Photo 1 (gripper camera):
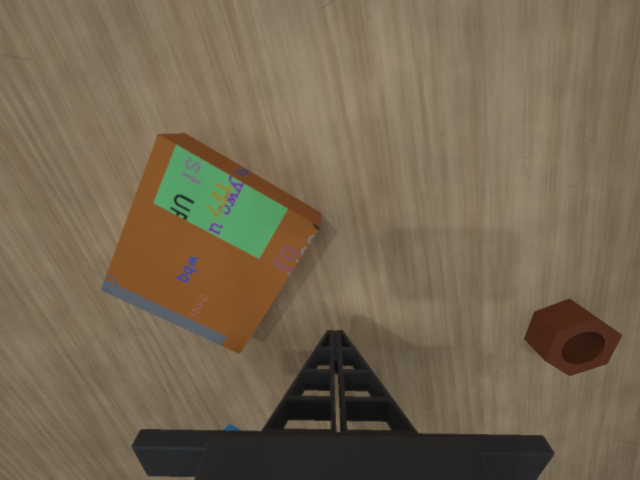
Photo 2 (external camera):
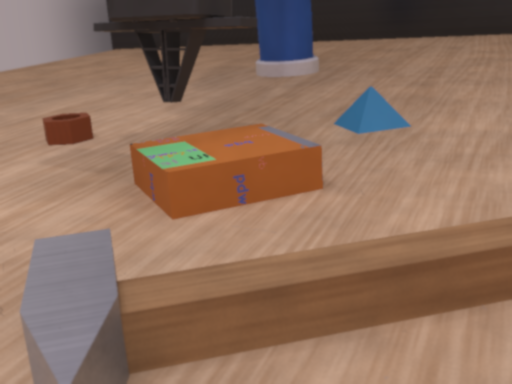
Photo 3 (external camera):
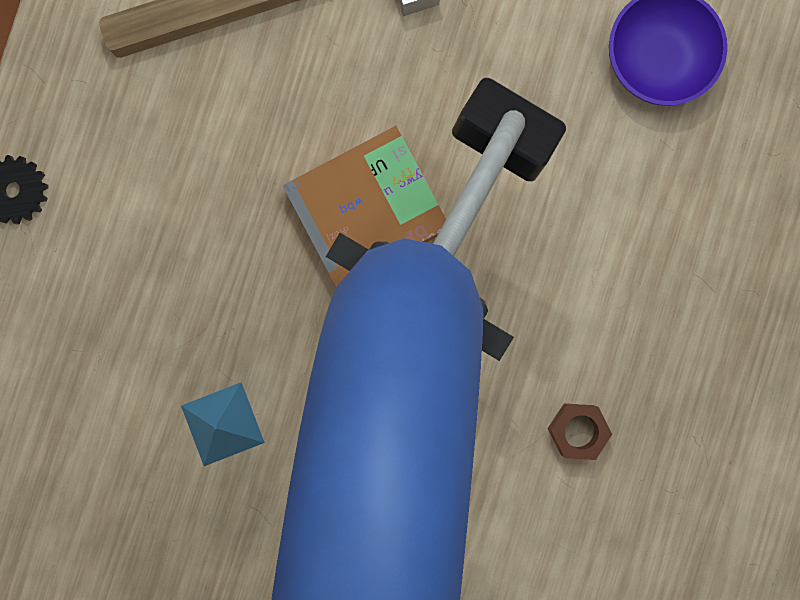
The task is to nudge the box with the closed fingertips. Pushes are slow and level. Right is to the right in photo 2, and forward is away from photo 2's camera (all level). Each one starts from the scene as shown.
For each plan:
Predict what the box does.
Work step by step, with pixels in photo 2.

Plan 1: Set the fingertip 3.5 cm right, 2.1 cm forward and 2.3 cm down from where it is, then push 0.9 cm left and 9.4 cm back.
Center of mass: [222, 165]
Path: [226, 124] to [204, 156]
Looking along the push, its line passes 0.9 cm right of the center of mass.
Pushing on the right turns it counterclockwise.
Answer: It slides, and turns counterclockwise by about 15° (seen from above).

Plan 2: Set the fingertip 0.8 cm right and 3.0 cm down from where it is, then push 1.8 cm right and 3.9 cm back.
Center of mass: [222, 165]
Path: [187, 142] to [207, 154]
Looking along the push, its line passes 0.1 cm left of the center of mass.
That leaves almost no lever to turn it.
Answer: It slides along with almost no turn.

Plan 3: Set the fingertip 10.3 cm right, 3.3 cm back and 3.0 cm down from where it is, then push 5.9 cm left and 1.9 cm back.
Center of mass: [222, 165]
Path: [325, 144] to [236, 157]
Looking along the push, its line passes 1.1 cm right of the center of mass.
Pushing on the right turns it counterclockwise.
Answer: It slides, and turns counterclockwise by about 20° (seen from above).

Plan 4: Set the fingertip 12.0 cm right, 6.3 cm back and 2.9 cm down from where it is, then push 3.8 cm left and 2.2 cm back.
Center of mass: [222, 165]
Path: [357, 153] to [297, 166]
Looking along the push, its line passes 3.9 cm left of the center of mass.
Pushing on the left turns it clockwise.
Answer: It slides, and turns clockwise by about 10° (seen from above).

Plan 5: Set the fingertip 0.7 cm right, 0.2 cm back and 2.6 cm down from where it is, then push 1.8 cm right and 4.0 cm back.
Center of mass: [222, 165]
Path: [186, 138] to [207, 150]
The line of the push goes through the center of mass.
That leaves almost no lever to turn it.
Answer: It slides along with almost no turn.
